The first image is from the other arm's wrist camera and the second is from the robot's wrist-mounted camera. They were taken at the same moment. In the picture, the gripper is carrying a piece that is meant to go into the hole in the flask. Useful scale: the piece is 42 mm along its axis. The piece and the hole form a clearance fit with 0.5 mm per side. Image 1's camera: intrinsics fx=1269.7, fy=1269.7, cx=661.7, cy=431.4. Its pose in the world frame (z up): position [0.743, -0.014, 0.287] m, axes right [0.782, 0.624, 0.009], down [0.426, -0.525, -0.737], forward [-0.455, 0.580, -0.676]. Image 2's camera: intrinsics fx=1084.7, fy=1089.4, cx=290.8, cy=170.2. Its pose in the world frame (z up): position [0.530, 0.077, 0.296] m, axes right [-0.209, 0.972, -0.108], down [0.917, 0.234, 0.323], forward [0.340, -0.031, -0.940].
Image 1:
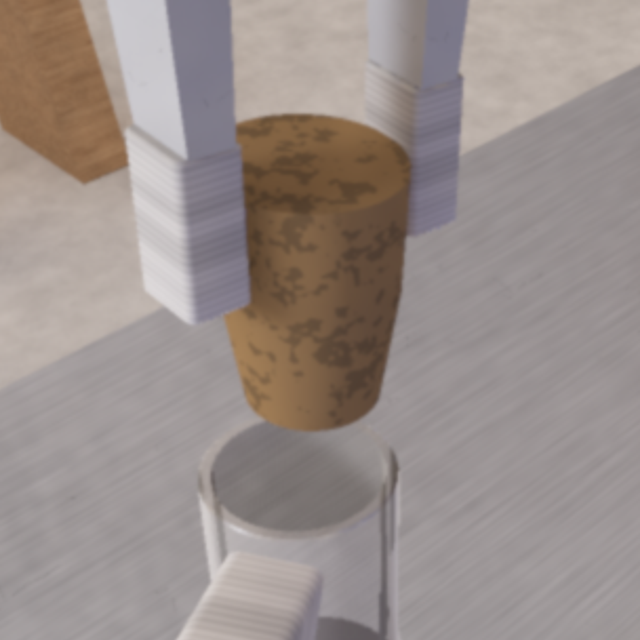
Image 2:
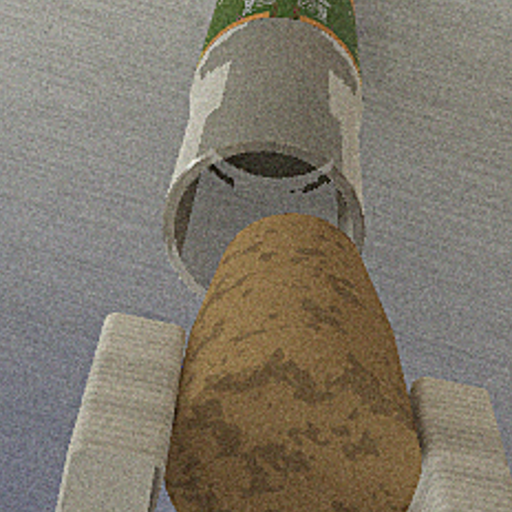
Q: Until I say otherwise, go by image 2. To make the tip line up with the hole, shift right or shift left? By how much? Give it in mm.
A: left, 4.9 mm
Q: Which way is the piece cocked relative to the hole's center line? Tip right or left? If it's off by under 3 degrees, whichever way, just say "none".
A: none
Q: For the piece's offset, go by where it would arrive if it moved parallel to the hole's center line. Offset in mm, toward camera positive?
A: 0.7 mm
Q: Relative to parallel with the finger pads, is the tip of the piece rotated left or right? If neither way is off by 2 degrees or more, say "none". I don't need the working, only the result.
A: none
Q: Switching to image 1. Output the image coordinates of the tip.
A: [313, 388]
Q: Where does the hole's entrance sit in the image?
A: [299, 470]
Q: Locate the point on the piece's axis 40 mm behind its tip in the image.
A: [307, 173]
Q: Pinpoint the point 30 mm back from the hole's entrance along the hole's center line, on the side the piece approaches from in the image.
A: [290, 328]
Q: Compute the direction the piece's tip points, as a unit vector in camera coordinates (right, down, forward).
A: [-0.15, 0.76, 0.63]
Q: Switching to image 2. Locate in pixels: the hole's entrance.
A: [263, 233]
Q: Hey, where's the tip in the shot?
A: [291, 277]
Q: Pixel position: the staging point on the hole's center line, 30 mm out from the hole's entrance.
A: [252, 337]
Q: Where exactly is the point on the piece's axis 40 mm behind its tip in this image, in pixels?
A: [291, 457]
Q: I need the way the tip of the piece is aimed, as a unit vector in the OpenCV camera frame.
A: [0.00, -0.43, 0.90]
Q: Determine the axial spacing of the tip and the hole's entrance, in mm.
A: 14.5 mm
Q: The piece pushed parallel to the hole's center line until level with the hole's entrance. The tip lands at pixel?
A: [293, 231]
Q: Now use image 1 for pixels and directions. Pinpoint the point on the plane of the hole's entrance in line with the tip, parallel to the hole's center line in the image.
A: [317, 453]
